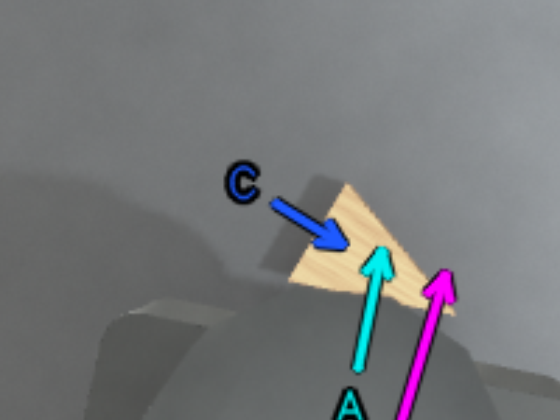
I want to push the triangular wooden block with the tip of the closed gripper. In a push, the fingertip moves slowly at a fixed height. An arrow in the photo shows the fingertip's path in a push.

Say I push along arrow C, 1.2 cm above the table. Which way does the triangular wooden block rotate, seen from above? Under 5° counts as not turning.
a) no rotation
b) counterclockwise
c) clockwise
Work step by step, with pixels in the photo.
The push goes from (276, 203) to (342, 244).
In the photo, it goes mostly right.
The center of mass is at (364, 257).
The push's line passes through the center of mass.
Pushing right, through the center of mass, slides it with almost no turn.
Answer: a
